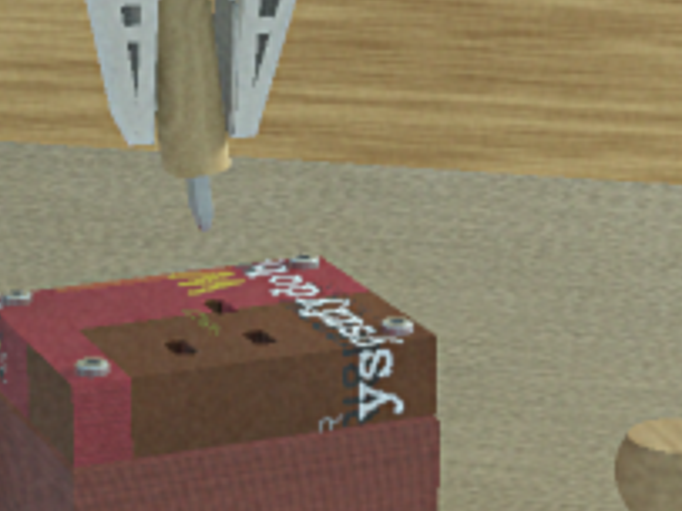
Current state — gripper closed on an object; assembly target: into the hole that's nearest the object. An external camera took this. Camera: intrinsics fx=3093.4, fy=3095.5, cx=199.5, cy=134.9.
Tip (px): (203, 227)
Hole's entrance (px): (180, 347)
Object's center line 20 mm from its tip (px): (190, 122)
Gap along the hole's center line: 23.1 mm
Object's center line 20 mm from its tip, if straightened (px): (201, 119)
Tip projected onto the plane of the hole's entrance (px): (204, 350)
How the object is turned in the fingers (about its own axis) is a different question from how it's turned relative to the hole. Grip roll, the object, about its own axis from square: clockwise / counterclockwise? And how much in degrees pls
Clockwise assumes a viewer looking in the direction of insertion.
Unclear from this view: somewhere between 5 deg clockwise and 34 deg counterclockwise. A closer look or another angle would help.
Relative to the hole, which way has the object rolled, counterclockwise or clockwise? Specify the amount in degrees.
Hard to tell from this view: somewhere between 33 deg clockwise and 5 deg counterclockwise. I'd look again from closer, or from another side.
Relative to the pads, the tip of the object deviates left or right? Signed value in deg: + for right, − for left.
+7
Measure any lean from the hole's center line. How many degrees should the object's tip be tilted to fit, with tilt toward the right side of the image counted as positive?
-6°
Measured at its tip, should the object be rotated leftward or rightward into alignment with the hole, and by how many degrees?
Leftward, 6°
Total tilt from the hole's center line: 7 deg
